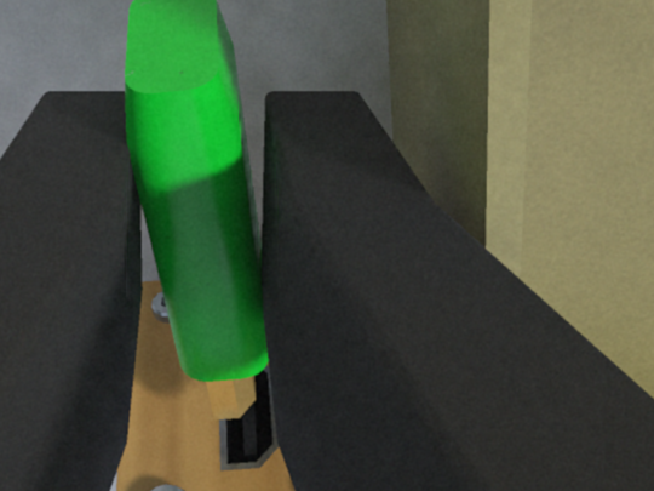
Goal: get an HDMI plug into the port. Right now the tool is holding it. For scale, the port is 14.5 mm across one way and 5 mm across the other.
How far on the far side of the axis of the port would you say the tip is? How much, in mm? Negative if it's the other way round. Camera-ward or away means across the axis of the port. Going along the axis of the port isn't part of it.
2

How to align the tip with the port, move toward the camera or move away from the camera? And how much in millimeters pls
Toward, 2 mm

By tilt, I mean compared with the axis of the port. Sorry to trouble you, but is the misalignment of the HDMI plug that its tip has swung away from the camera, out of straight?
Yes

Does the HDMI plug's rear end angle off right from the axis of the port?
No

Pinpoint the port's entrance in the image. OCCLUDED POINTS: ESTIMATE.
[248, 409]

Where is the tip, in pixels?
[233, 365]

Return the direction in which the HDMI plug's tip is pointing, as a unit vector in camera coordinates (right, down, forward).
[0.13, 0.73, 0.67]

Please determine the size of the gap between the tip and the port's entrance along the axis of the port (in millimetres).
5 mm

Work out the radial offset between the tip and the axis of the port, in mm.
2 mm
